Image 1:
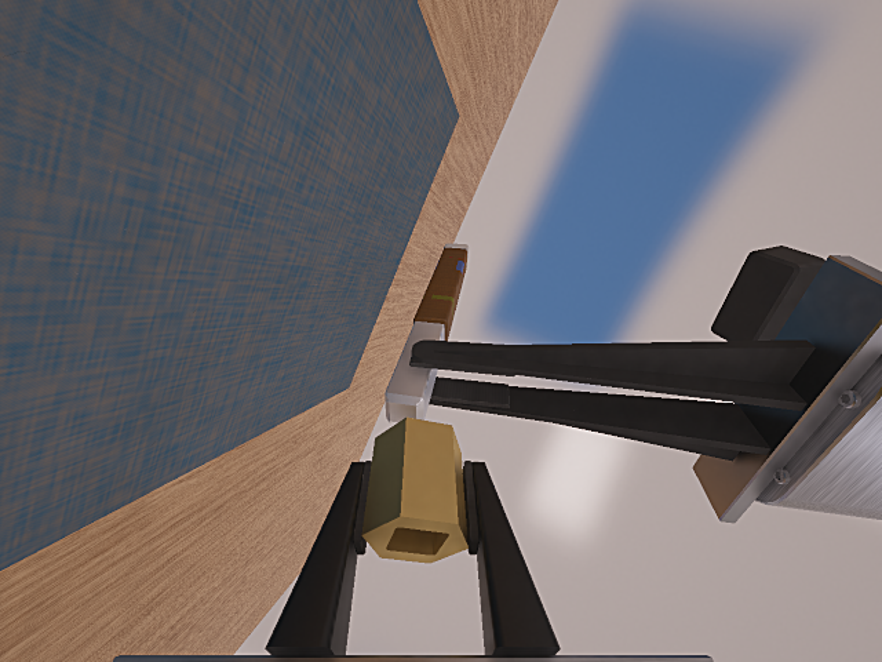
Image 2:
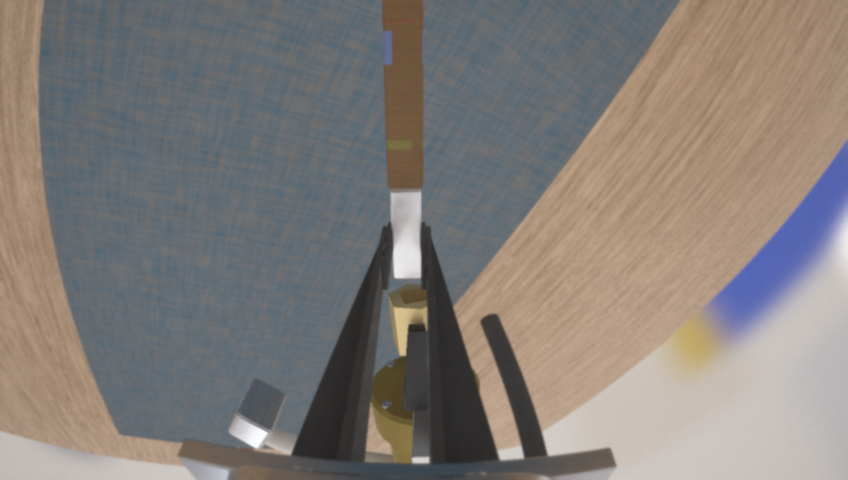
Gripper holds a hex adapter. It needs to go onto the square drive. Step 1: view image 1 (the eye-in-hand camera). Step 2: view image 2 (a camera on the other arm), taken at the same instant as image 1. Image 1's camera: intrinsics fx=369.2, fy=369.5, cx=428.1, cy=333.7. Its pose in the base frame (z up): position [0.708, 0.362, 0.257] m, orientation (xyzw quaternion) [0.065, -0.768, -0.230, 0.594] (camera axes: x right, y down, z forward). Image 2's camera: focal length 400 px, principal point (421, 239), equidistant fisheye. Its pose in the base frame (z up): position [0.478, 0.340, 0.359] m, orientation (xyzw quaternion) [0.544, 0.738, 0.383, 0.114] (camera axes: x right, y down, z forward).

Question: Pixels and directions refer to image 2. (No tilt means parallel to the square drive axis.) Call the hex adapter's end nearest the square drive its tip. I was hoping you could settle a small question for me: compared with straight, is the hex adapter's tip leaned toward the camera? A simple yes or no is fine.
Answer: No
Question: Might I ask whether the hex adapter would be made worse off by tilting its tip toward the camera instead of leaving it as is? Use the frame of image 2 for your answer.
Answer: No
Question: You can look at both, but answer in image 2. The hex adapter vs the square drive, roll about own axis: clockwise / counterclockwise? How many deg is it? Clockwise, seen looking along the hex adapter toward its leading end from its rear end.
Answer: 16° clockwise
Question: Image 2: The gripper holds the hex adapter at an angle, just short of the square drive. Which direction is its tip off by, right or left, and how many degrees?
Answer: Left, 4 degrees
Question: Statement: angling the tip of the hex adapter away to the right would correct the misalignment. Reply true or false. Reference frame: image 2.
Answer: true
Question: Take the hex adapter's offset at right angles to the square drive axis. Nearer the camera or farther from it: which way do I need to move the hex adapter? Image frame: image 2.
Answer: Farther from it.
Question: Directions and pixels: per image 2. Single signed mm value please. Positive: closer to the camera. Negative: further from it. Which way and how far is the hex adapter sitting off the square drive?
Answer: 7.1
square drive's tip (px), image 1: (402, 413)
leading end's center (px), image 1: (419, 444)
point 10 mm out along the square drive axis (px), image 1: (394, 438)
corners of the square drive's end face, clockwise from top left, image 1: (385, 399), (418, 404), (418, 427), (387, 422)
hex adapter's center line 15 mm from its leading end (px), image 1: (417, 491)
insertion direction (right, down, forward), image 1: [0.19, -0.55, 0.81]
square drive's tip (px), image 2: (407, 273)
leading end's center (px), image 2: (414, 295)
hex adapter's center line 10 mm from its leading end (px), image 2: (416, 313)
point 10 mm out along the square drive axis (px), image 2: (408, 289)
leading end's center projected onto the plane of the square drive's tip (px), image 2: (414, 282)
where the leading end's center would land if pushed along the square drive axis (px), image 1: (424, 424)
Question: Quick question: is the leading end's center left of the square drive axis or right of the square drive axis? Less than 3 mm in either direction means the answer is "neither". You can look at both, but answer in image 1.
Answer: right
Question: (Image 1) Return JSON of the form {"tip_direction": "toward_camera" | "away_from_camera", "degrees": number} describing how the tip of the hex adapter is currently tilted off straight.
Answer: {"tip_direction": "toward_camera", "degrees": 2}
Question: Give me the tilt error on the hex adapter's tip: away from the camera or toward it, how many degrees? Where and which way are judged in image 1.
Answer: Toward the camera, 2°
